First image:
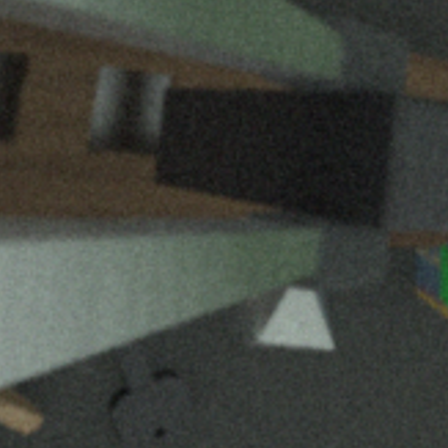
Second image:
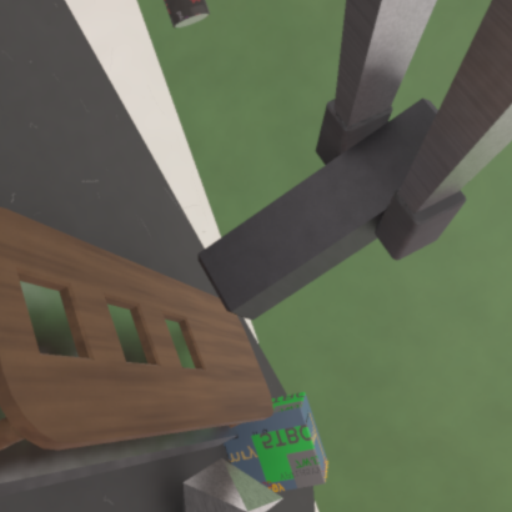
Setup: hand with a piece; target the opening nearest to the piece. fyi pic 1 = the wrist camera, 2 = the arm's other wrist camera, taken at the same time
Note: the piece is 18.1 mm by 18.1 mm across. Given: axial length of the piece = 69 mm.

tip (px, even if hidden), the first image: (196, 139)
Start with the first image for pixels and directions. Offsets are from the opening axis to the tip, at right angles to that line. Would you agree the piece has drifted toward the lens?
No
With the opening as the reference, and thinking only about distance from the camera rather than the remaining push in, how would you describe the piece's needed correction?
Closer to the camera
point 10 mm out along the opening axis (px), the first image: (151, 121)
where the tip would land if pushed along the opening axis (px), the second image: (137, 333)
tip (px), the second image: (222, 290)
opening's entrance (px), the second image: (133, 330)
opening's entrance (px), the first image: (133, 113)
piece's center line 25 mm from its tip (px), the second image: (300, 237)
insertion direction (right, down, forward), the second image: [-0.87, 0.45, 0.21]
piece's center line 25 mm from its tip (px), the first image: (265, 147)
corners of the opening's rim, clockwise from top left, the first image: (102, 66), (177, 77), (162, 158), (88, 151)
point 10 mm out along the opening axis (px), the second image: (164, 315)
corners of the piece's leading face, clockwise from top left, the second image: (198, 260), (219, 272), (245, 318), (226, 311)
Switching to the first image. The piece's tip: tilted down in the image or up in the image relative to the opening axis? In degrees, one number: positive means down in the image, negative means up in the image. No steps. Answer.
7
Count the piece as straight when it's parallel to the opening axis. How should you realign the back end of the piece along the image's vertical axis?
Tilt it down
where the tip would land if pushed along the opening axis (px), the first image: (140, 117)
